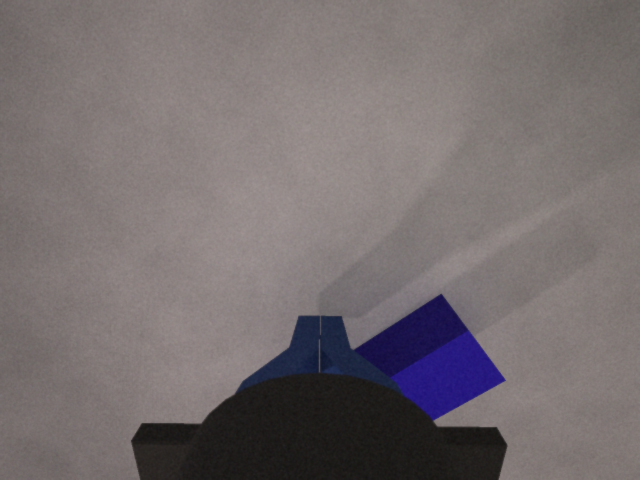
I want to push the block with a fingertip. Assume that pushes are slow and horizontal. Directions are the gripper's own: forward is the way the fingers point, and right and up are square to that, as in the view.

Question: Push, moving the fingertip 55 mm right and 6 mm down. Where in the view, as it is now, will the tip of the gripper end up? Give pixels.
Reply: (446, 341)

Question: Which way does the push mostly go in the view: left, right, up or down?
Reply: right

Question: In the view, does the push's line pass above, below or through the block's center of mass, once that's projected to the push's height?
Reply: Above it

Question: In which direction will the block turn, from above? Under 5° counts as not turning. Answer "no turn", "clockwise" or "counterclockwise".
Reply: clockwise

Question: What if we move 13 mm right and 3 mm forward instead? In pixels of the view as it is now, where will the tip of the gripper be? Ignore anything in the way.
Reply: (349, 324)

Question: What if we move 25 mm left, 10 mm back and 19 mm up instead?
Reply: (253, 299)
